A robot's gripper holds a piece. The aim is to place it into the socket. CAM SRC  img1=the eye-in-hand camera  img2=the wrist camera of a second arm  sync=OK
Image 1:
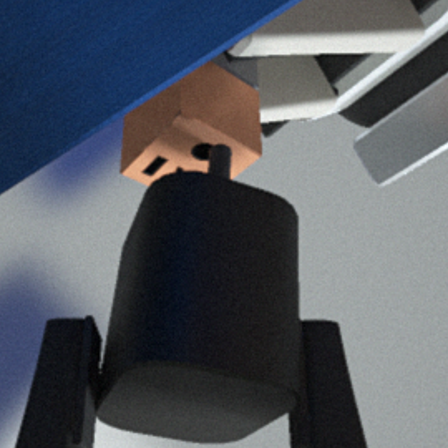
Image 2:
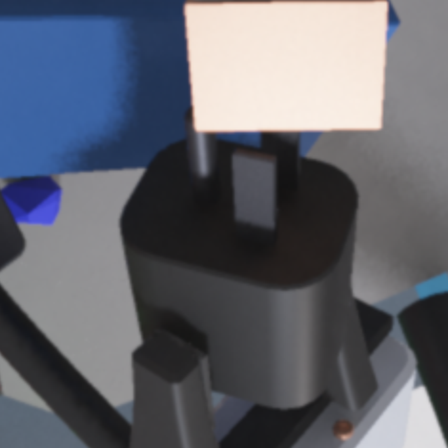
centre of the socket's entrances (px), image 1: (189, 165)
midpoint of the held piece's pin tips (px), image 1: (210, 168)
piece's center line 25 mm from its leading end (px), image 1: (202, 263)
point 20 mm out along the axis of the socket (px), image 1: (188, 238)
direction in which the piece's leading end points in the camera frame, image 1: [0.07, -0.88, 0.48]
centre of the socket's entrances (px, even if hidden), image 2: (287, 85)
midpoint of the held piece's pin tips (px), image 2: (235, 119)
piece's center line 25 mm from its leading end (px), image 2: (240, 229)
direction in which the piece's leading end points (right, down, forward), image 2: [-0.01, -0.71, -0.71]
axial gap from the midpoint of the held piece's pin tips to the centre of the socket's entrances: 5.9 mm
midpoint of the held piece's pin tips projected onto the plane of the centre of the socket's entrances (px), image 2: (233, 86)
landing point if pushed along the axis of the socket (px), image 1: (210, 147)
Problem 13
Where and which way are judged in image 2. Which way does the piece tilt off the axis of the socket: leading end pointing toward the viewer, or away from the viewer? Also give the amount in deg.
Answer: 6° toward
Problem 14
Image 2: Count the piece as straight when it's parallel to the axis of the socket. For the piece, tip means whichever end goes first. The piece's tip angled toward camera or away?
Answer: toward
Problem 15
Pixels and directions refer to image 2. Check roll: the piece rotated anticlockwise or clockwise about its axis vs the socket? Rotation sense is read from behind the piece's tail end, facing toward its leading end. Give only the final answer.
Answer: anticlockwise
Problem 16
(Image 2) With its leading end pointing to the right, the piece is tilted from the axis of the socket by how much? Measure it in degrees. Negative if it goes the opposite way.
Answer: 1
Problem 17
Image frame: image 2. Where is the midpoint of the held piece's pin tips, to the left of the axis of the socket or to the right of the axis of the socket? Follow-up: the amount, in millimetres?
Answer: 8.0 mm left
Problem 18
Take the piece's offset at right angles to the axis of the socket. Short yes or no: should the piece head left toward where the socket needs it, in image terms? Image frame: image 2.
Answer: No
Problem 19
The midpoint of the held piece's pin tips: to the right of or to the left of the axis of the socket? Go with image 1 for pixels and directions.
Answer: right
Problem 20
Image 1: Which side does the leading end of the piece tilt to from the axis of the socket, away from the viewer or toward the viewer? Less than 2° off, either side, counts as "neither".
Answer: away
